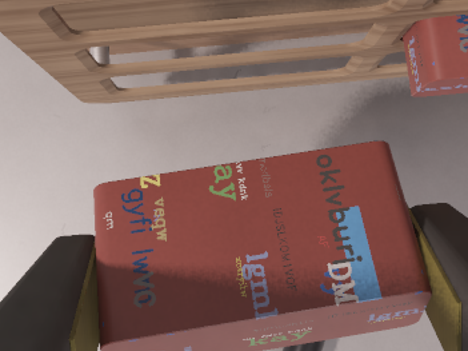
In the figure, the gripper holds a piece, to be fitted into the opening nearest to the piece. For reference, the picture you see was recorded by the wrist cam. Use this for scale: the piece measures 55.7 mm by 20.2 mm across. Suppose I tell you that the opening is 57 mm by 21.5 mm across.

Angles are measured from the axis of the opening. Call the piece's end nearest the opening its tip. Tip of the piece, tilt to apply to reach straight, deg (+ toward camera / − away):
21.7°

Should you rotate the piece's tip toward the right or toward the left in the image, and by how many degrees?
Toward the right, 3.8°

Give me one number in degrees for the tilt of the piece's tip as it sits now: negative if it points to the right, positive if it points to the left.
+3.8°
